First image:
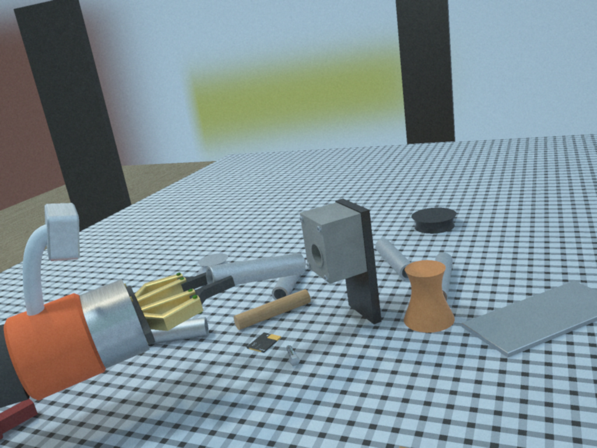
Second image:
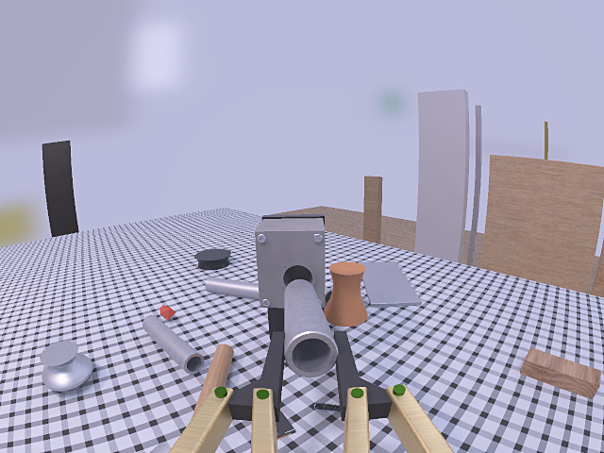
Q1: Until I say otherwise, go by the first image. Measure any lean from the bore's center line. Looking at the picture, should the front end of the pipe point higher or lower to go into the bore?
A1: higher

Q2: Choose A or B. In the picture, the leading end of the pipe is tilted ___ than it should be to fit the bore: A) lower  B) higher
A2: A

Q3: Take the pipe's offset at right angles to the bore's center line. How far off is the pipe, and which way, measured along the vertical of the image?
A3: 4 mm toward the bottom

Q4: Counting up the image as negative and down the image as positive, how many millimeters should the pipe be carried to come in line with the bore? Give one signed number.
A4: -4 mm

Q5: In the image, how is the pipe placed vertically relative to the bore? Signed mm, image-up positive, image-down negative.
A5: -4 mm

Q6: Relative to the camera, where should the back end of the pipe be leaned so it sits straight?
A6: Away from the camera

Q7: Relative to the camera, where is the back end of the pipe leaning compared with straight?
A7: Toward the camera

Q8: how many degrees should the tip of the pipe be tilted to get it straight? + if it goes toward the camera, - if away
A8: +9°
